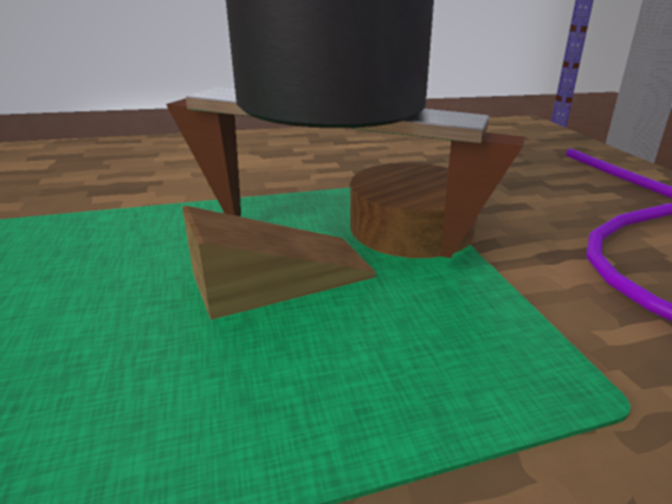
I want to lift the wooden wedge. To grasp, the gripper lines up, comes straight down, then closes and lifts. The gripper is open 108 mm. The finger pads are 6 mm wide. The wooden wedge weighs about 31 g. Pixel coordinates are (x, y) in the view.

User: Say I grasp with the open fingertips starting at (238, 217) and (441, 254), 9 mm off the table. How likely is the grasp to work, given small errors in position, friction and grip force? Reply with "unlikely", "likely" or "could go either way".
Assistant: unlikely
